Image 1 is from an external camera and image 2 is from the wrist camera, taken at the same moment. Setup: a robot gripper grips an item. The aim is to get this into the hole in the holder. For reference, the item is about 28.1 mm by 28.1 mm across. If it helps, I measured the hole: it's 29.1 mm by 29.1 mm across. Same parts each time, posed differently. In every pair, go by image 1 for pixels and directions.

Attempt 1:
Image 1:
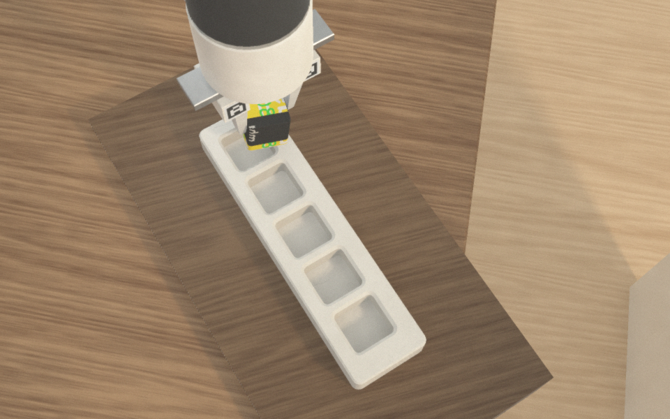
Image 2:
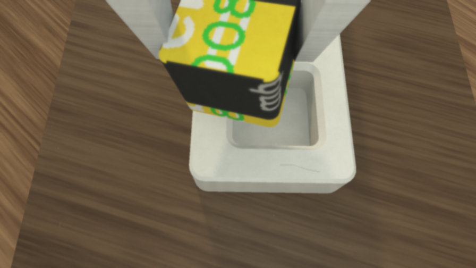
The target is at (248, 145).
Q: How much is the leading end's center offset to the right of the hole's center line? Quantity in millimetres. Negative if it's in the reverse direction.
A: +11.3
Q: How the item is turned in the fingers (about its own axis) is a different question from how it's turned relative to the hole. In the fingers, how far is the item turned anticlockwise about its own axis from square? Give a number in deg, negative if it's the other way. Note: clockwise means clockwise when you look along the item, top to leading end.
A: -15.2
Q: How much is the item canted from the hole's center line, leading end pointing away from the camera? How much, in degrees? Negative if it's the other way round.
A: -3.8
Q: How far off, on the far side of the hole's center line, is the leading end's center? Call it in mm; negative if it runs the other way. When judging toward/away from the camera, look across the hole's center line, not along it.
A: +2.7

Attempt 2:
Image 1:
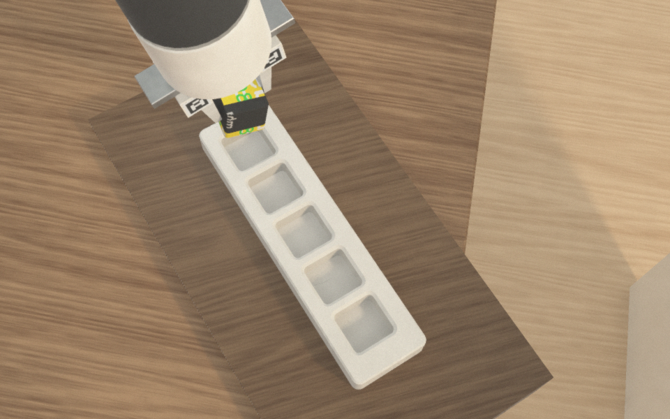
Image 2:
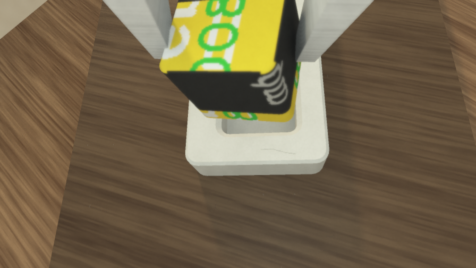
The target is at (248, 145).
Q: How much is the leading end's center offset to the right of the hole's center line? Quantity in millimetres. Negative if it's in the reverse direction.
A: -3.2
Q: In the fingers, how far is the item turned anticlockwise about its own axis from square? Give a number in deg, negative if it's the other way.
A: -10.3
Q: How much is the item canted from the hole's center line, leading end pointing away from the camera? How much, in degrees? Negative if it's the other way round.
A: -3.0
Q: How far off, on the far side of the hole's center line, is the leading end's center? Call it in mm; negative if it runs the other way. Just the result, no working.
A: +7.3

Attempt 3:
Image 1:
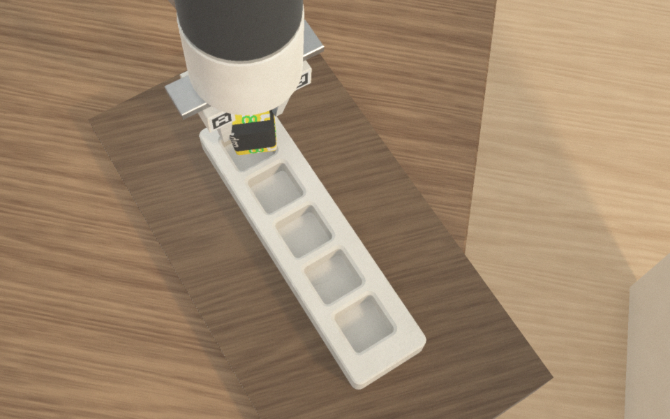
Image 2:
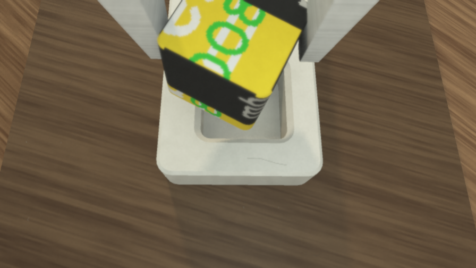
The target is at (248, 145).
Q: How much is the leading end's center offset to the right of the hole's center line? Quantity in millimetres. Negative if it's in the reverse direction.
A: +5.9
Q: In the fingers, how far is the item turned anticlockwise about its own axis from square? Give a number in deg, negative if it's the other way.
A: -25.6
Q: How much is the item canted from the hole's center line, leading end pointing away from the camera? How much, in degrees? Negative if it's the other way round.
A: -2.0
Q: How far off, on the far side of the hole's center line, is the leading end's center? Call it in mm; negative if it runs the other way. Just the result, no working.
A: +0.5

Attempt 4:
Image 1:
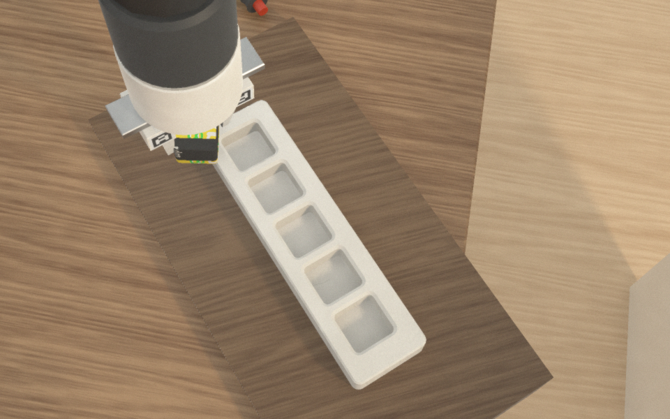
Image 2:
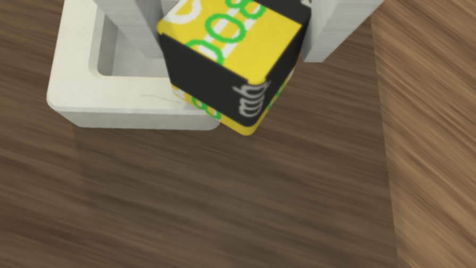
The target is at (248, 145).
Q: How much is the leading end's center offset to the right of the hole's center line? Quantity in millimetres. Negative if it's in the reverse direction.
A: -33.1
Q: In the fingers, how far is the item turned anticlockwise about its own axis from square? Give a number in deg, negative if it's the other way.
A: -31.5
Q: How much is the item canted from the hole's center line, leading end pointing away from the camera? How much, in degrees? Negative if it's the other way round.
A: +7.9

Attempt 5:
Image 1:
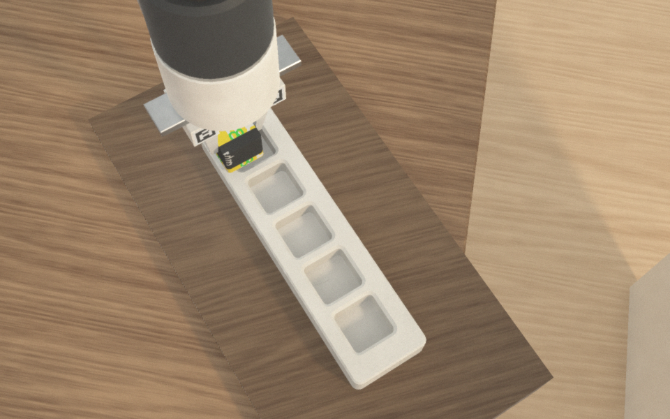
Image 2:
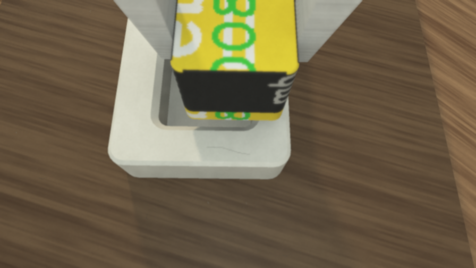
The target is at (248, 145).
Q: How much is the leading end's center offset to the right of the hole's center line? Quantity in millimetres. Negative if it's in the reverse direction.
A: -8.2
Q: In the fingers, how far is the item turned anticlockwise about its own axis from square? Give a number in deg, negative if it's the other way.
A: 0.0
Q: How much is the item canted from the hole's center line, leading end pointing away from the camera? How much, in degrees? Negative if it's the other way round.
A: 0.0
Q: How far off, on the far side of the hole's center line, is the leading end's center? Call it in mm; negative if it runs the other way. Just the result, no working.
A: -2.8
